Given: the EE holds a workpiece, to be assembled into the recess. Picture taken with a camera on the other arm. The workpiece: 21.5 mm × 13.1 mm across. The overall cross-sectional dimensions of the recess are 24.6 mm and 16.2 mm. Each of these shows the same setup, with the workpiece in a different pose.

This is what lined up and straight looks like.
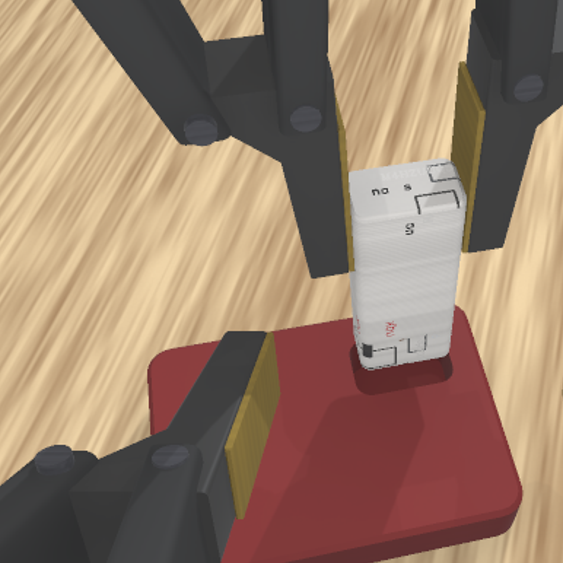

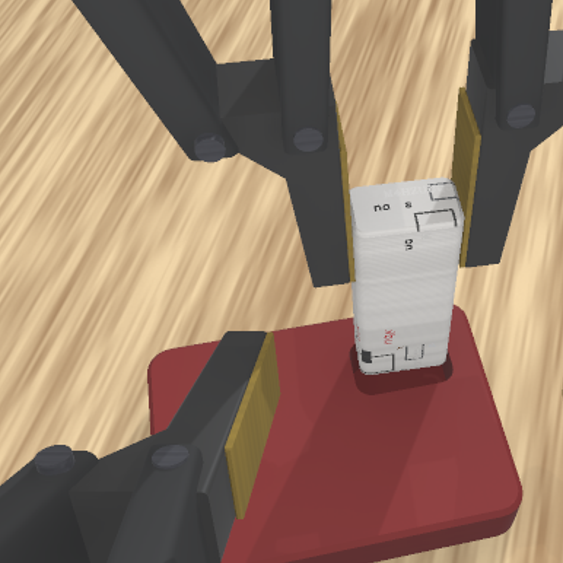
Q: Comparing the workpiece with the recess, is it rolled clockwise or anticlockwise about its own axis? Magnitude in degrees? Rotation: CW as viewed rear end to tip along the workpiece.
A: Clockwise, 2°
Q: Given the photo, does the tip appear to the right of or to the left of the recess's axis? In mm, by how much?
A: Left, 0.3 mm
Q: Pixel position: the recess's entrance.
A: (401, 361)

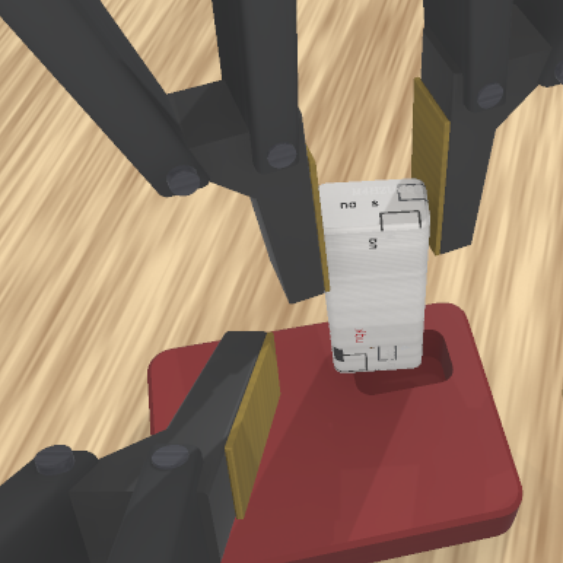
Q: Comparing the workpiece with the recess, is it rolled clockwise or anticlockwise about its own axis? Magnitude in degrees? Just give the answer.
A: Clockwise, 7°
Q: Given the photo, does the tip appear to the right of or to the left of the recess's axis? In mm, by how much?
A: Left, 6.0 mm
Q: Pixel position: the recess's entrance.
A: (401, 361)

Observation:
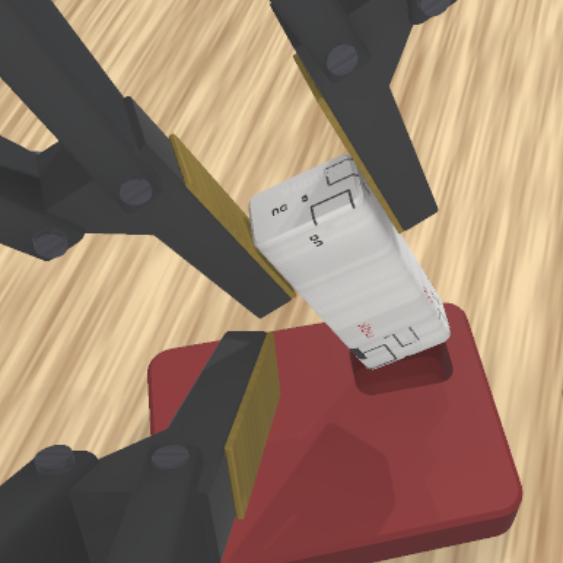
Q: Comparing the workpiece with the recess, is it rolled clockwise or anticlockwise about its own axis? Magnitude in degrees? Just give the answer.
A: Clockwise, 1°
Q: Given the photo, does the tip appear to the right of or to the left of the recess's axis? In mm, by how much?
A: Right, 0.6 mm
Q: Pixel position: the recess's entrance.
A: (401, 361)

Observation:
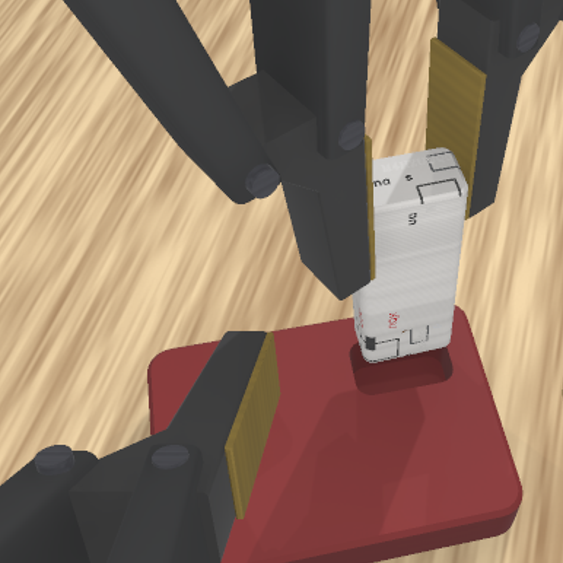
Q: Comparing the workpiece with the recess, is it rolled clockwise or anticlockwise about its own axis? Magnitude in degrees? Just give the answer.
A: Anticlockwise, 3°
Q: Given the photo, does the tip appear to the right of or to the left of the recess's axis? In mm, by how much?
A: Right, 0.2 mm
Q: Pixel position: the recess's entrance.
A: (401, 361)

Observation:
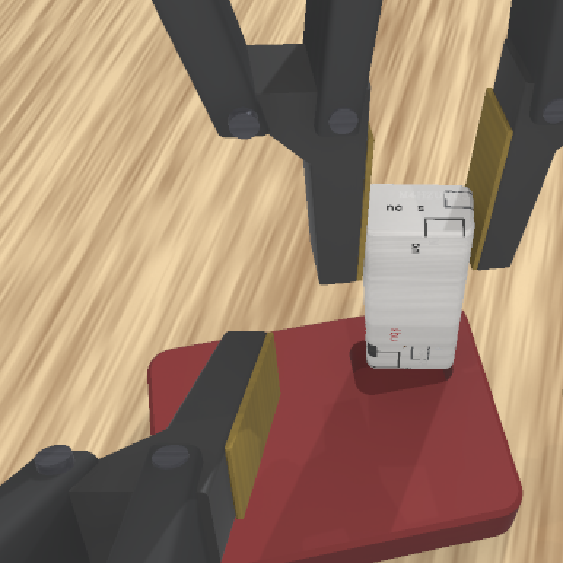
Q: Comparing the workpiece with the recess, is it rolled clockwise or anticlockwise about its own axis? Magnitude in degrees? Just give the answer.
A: Clockwise, 12°
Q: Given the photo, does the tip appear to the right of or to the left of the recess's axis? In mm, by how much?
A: Right, 2.1 mm
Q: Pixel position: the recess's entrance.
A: (401, 361)

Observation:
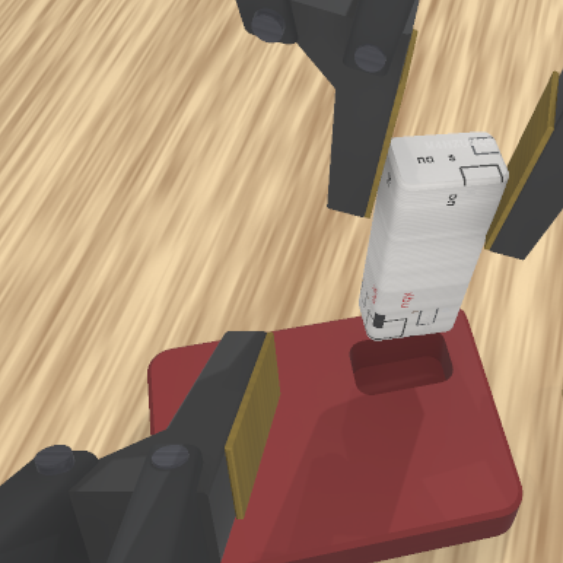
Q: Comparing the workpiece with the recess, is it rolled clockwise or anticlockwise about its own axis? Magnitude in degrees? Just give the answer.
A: Anticlockwise, 2°
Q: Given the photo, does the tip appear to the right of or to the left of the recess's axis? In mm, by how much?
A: Right, 0.9 mm
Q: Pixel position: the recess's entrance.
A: (401, 361)

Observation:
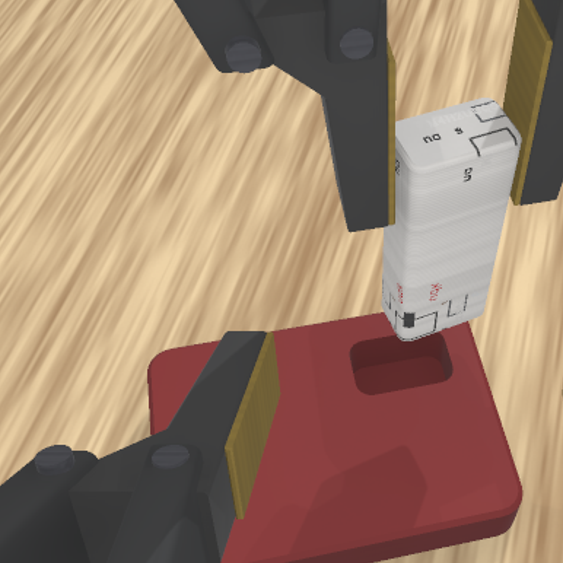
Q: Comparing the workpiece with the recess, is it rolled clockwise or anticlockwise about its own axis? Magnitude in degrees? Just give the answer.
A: Anticlockwise, 12°
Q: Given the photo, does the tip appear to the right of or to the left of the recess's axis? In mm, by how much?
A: Right, 7.0 mm
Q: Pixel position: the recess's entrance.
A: (401, 361)
